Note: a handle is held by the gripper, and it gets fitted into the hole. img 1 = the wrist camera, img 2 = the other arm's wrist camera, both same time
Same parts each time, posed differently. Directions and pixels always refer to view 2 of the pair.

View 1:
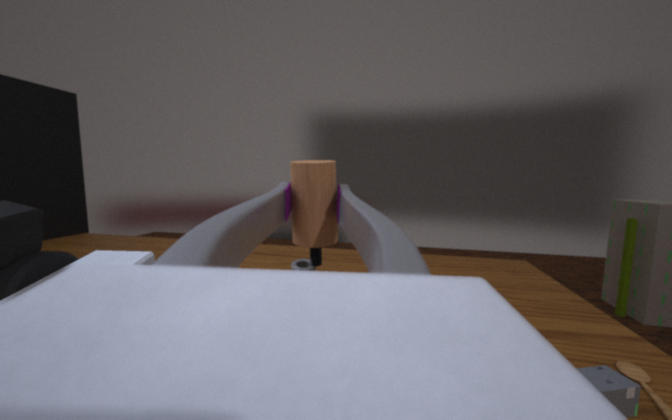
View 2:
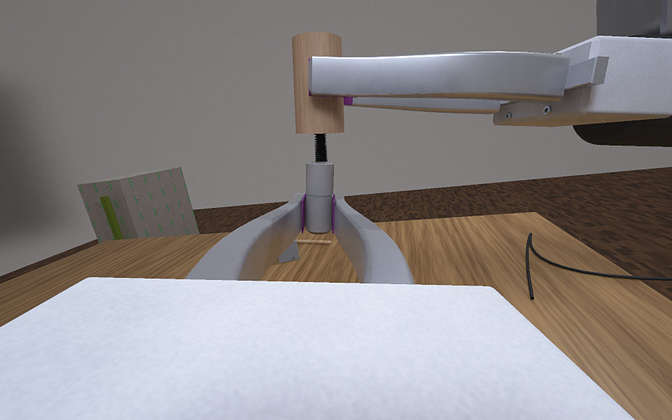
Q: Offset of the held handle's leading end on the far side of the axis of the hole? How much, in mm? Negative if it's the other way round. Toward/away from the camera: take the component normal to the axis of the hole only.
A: 8
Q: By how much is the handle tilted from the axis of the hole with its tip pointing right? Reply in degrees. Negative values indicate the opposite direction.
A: 3.3
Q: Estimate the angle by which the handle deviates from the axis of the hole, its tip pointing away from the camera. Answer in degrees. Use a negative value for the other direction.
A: 3.7
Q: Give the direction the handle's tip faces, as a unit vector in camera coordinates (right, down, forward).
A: [0.02, 0.96, 0.28]

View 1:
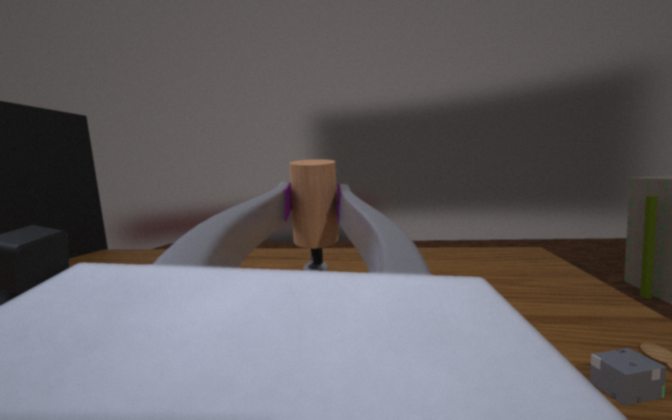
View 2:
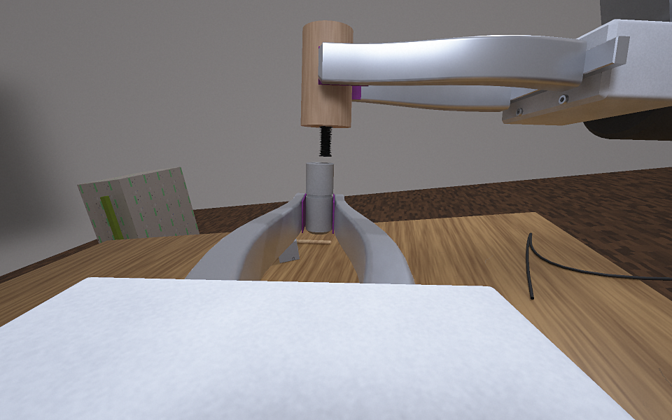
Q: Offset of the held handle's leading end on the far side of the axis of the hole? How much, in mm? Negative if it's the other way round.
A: 1
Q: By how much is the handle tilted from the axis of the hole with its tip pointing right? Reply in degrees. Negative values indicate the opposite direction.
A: 0.0
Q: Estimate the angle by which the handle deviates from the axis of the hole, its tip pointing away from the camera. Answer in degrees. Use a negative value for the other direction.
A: 0.0
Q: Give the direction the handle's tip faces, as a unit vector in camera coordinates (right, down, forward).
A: [-0.03, 0.98, 0.22]

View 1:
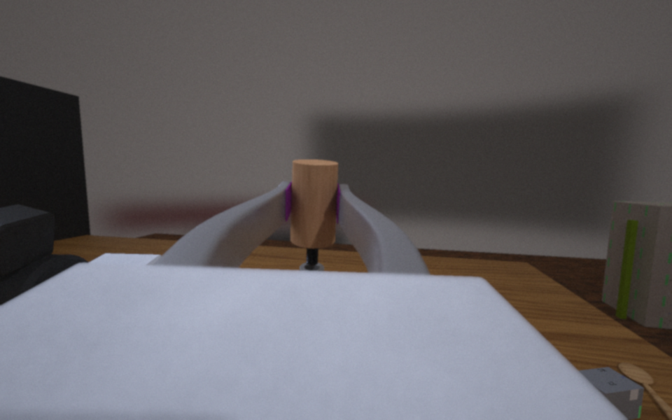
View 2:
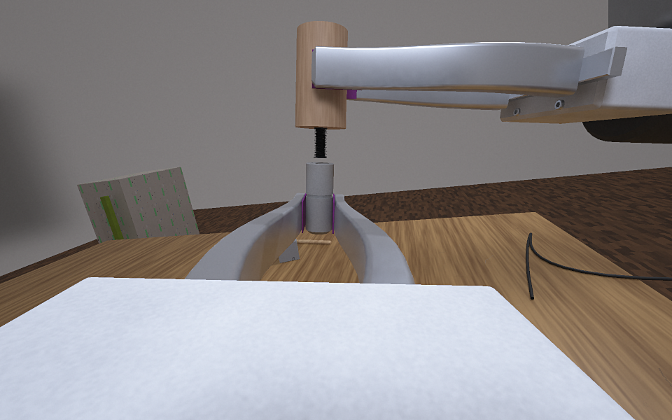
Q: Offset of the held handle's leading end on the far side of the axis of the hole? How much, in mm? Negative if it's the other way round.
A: 0
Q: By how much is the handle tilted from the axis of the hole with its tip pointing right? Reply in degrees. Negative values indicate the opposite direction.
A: 0.0
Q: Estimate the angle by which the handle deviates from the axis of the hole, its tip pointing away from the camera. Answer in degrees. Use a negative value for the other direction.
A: 0.0
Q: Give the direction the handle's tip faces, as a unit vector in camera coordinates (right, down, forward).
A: [-0.03, 0.98, 0.22]

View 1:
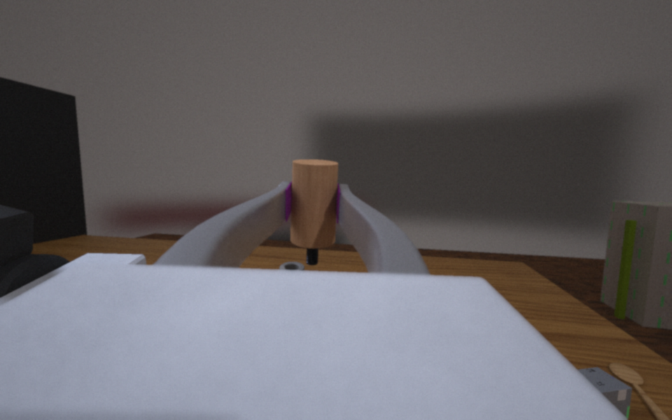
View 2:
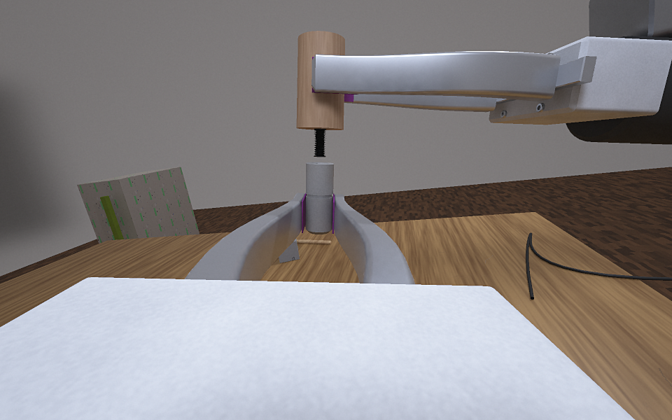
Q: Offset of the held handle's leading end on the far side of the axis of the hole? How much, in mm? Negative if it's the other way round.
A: 13
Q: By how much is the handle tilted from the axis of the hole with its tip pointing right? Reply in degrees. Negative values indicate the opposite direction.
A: 0.0
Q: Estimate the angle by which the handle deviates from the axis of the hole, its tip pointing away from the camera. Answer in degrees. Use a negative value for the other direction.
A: 0.0
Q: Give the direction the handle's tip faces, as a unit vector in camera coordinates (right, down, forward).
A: [-0.03, 0.98, 0.22]

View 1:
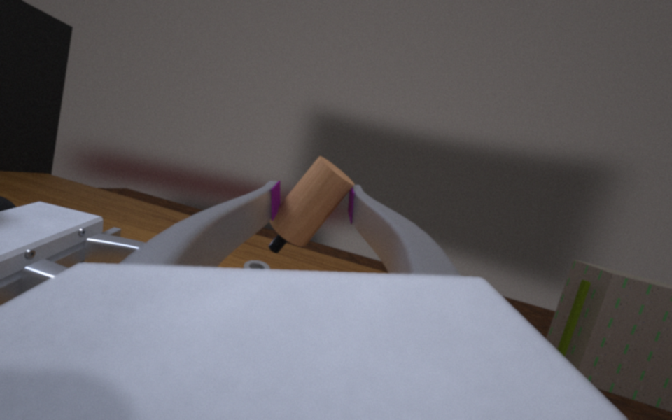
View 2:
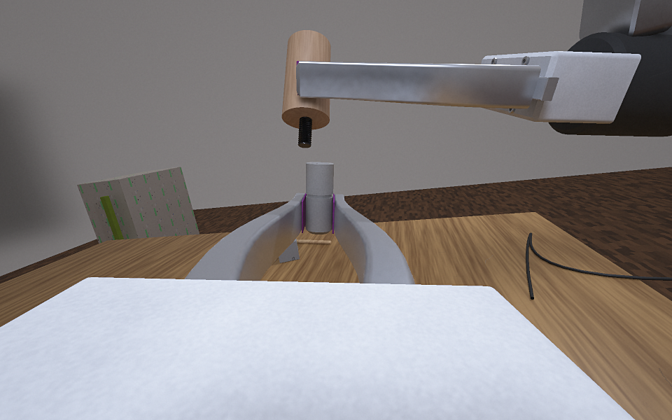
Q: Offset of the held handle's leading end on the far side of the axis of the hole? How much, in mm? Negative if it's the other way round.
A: 6
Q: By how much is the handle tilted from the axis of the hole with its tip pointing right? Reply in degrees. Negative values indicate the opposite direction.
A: -1.7
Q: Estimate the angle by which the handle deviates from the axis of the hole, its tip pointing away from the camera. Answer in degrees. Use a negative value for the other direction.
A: -21.9
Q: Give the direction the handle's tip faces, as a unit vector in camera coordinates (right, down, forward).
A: [-0.03, 0.99, -0.17]
